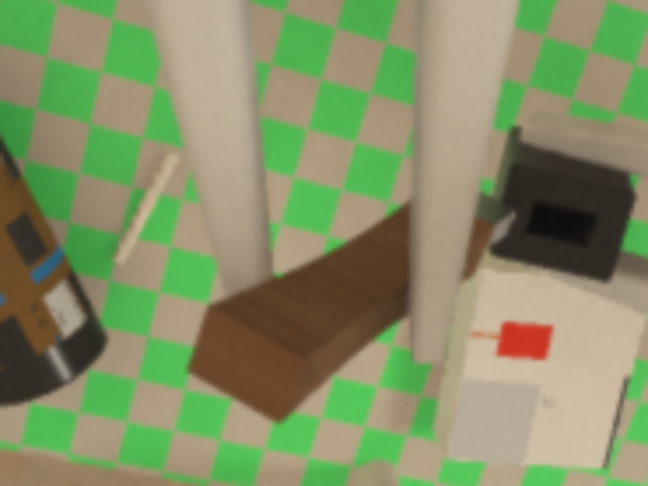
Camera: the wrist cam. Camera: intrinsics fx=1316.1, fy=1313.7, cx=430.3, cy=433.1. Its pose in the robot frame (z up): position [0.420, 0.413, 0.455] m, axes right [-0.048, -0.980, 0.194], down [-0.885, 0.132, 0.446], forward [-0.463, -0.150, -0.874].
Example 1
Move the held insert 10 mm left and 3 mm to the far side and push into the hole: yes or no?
No. That move goes the wrong way. Swing the held insert's rear end 18 deg right and 5 deg to the far side, pivoting on its tip. Turn it 10 deg counterclockwise, as seen from its rear end. Shift the held insert 10 mm right and 3 mm to the far side. Then guide it straight in.
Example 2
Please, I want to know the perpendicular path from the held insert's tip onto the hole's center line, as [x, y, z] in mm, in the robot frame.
[-3.0, -10.0, 2.6]
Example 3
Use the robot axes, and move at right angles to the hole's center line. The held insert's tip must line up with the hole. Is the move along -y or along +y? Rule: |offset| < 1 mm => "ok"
-y
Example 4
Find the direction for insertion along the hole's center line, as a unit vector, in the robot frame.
[-0.03, -0.24, -0.97]
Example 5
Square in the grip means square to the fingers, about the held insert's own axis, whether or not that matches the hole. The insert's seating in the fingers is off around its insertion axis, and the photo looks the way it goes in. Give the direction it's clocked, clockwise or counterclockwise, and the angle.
clockwise, 23°
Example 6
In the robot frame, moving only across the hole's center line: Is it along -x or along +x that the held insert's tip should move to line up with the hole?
-x
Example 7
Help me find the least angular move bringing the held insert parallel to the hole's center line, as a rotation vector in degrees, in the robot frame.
[18, -4, 0]
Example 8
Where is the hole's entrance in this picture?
(561, 223)
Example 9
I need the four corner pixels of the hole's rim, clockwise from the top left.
(534, 199), (598, 214), (588, 247), (525, 232)
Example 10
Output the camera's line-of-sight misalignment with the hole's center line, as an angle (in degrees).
17
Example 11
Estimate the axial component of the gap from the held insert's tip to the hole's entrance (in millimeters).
1
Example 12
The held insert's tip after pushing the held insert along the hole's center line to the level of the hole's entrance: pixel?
(487, 205)
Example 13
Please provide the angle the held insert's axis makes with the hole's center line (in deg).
18
